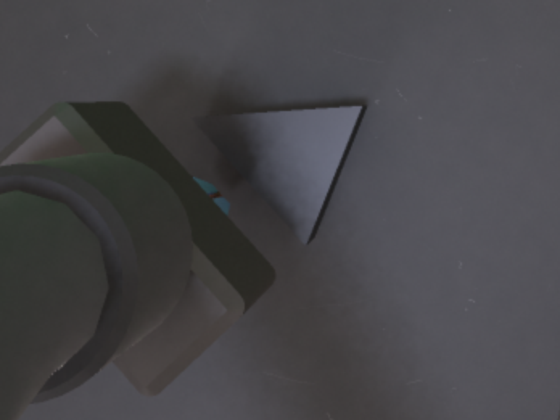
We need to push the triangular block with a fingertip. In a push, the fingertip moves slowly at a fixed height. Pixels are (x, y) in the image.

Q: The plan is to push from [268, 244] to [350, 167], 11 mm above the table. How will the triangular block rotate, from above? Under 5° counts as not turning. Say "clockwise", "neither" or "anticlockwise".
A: anticlockwise
